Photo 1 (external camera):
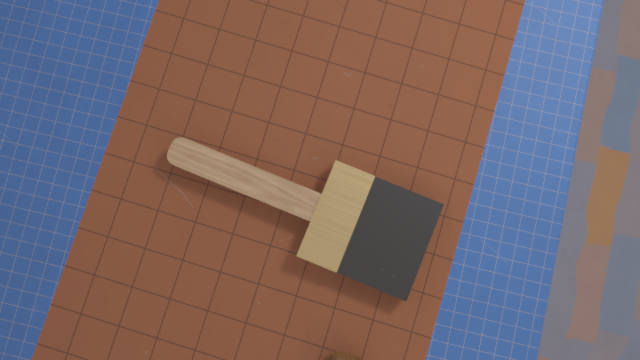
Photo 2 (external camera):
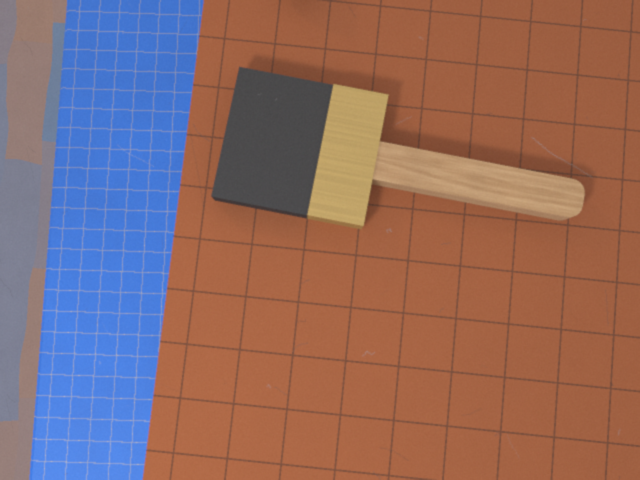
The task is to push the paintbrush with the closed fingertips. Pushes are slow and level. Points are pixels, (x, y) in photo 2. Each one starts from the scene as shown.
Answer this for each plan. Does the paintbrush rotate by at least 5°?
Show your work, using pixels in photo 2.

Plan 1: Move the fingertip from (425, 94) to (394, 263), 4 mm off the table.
Center of mass: (359, 159)
Looking along the push, its line passes 25 mm left of the center of mass.
Pushing on the left turns it clockwise.
Answer: Yes.

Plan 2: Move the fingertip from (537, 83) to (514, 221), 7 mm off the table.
Center of mass: (359, 159)
Looking along the push, its line passes 77 mm left of the center of mass.
Pushing on the left turns it clockwise.
Answer: Yes.

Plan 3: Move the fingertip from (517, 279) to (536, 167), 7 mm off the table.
Center of mass: (359, 159)
Looking along the push, its line passes 82 mm right of the center of mass.
Pushing on the right turns it counterclockwise.
Answer: Yes.
